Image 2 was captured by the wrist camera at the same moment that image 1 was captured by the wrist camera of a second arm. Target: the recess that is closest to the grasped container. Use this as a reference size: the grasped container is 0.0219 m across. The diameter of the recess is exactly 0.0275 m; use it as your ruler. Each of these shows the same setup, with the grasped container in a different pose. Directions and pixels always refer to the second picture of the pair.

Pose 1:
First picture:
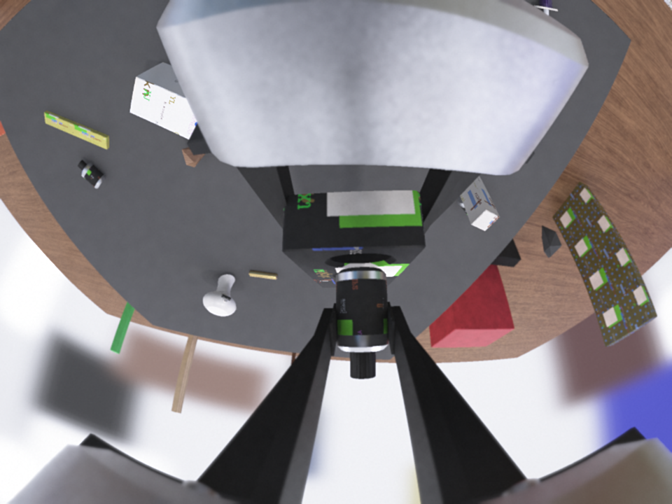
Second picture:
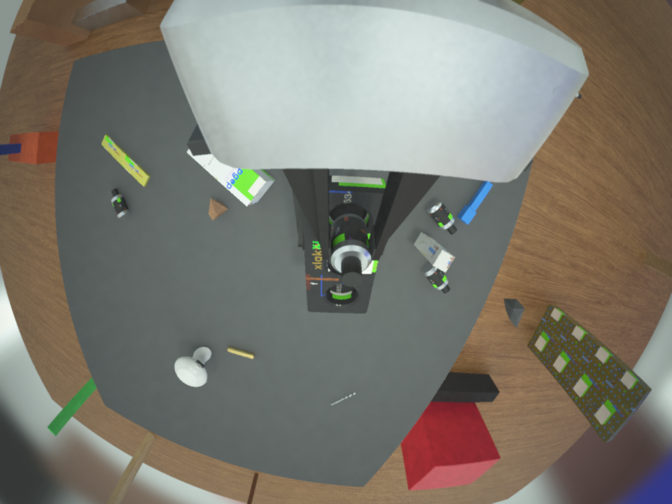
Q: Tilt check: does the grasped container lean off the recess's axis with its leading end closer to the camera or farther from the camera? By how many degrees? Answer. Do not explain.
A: 0.0°
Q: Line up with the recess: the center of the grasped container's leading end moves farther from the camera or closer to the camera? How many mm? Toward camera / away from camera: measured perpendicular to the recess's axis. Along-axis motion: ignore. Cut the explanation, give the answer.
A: 0.0 mm
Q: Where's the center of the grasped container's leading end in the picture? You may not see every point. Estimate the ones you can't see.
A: (349, 226)
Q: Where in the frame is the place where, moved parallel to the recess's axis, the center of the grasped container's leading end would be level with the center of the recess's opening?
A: (348, 222)

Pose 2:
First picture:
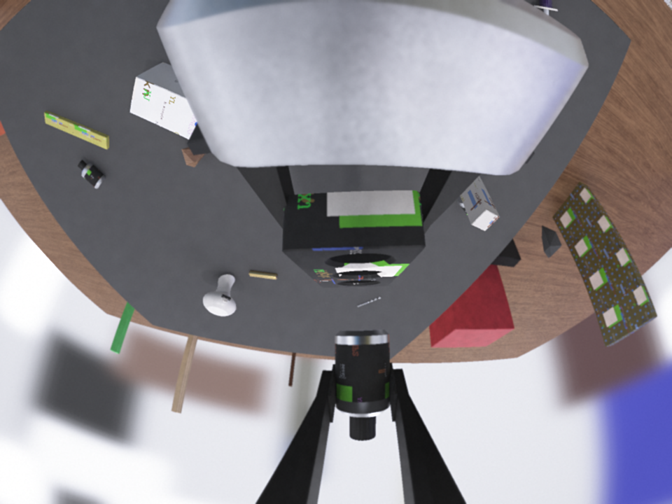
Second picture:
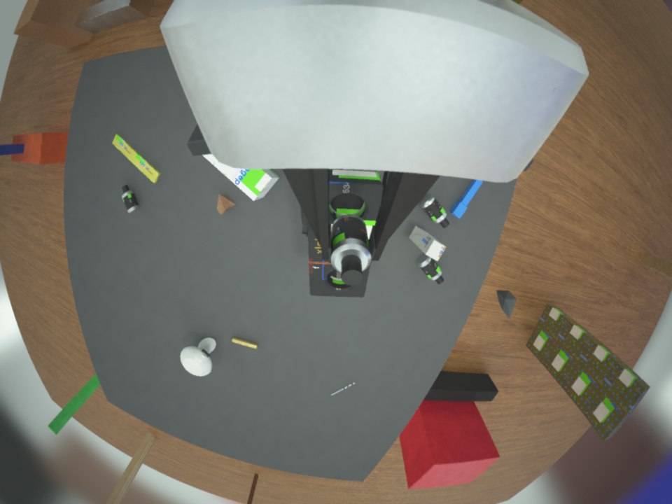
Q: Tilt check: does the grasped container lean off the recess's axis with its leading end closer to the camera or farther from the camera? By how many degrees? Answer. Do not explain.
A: farther, 1.8°
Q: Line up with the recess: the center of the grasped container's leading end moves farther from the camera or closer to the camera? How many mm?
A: farther, 5.4 mm
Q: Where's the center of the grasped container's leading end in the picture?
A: (349, 227)
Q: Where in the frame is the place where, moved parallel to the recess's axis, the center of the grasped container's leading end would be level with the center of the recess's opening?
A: (347, 204)

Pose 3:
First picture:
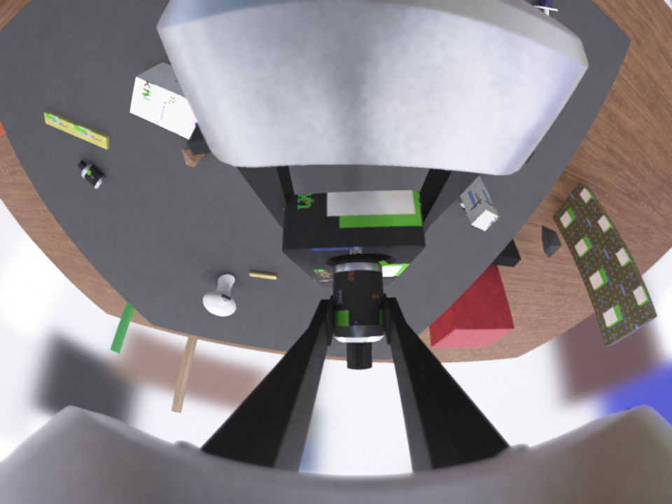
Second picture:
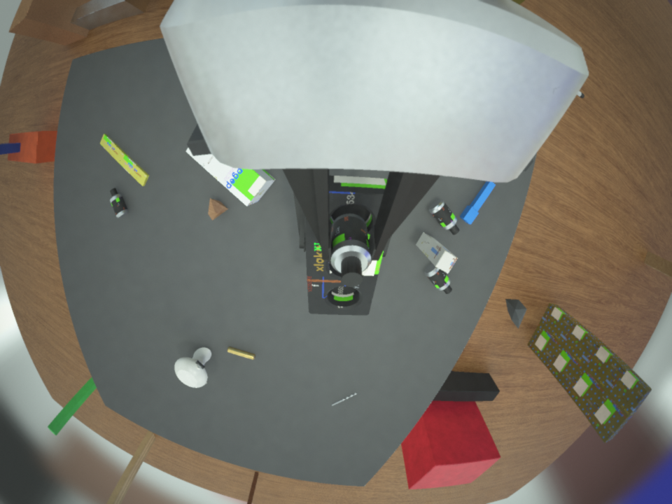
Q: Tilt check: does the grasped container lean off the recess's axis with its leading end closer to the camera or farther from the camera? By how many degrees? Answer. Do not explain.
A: 0.0°
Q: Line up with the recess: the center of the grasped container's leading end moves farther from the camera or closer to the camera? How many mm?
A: closer, 1.3 mm
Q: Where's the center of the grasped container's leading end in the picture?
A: (349, 226)
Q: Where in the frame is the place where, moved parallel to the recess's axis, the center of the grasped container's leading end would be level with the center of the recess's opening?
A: (349, 226)

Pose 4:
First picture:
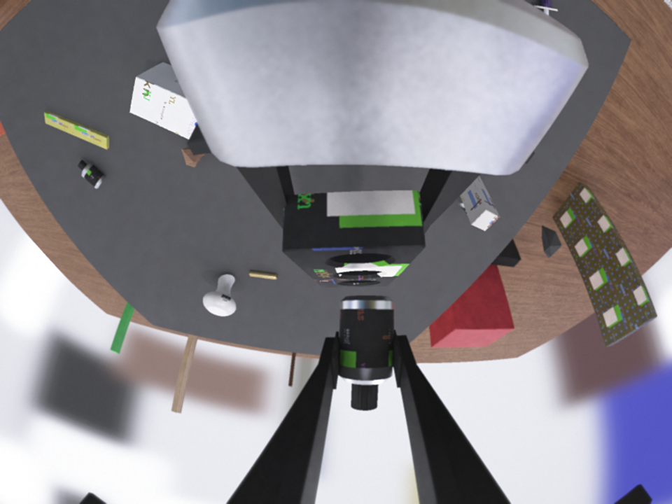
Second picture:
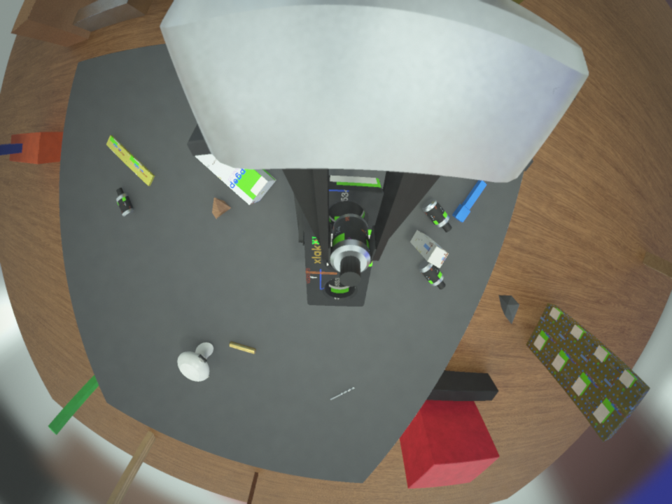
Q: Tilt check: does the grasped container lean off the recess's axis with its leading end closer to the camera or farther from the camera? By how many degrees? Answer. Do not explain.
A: farther, 0.5°
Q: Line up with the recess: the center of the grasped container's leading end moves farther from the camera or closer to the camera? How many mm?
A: farther, 5.2 mm
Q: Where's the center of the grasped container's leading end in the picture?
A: (350, 226)
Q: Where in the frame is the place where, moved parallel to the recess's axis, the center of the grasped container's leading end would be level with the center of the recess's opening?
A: (349, 213)

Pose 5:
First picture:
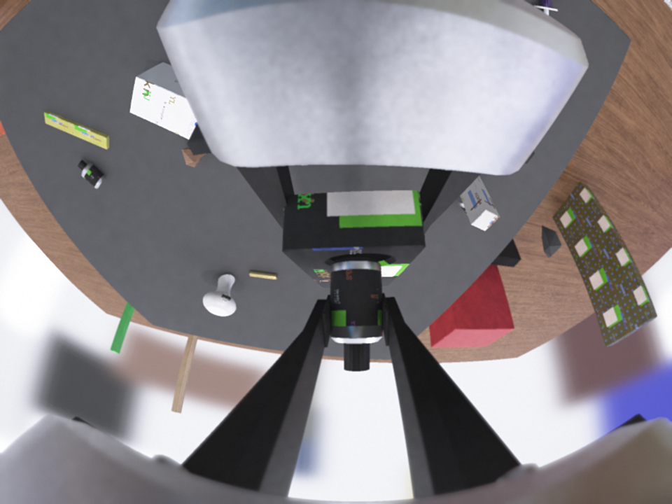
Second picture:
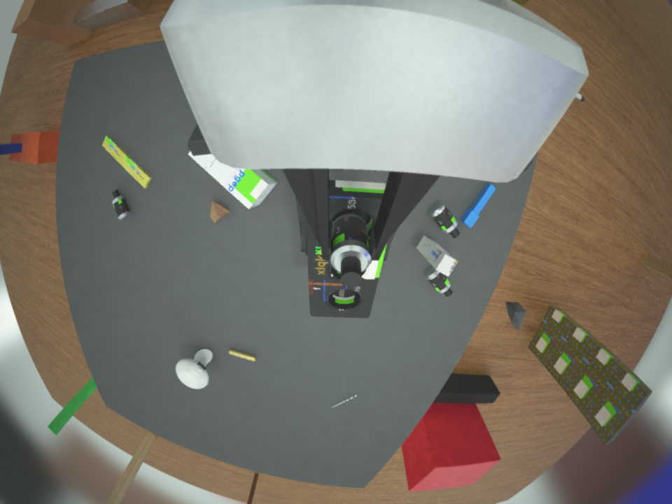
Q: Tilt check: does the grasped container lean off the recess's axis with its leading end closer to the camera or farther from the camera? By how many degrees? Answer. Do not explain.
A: farther, 0.1°
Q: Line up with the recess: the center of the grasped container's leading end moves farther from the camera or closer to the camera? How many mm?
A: farther, 2.0 mm
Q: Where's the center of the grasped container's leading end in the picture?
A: (349, 226)
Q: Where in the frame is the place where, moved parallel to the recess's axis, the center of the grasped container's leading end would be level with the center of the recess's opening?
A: (349, 226)

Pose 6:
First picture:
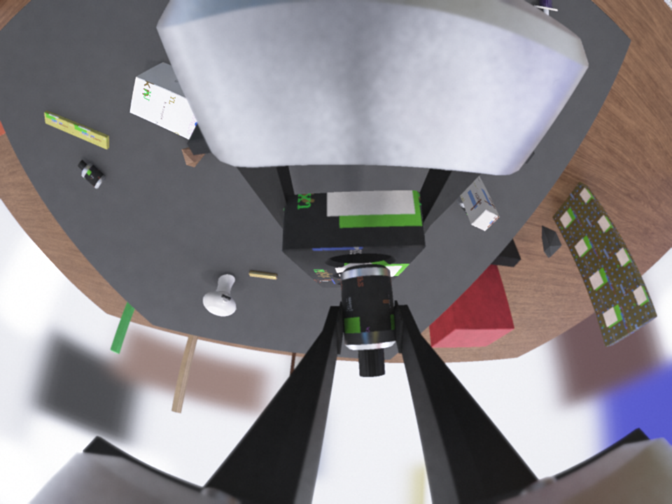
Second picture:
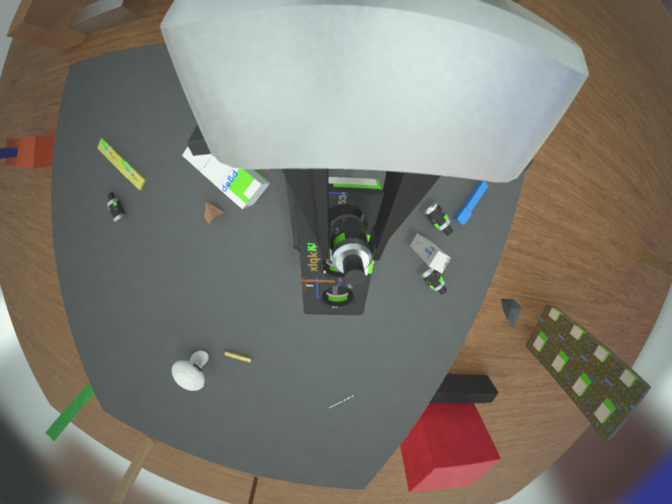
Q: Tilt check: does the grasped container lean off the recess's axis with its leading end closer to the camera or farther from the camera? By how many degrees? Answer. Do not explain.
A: farther, 1.9°
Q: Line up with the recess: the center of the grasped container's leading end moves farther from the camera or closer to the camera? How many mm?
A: closer, 0.7 mm
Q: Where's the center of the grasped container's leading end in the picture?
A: (346, 227)
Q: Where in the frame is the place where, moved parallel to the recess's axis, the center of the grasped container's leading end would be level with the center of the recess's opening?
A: (346, 224)
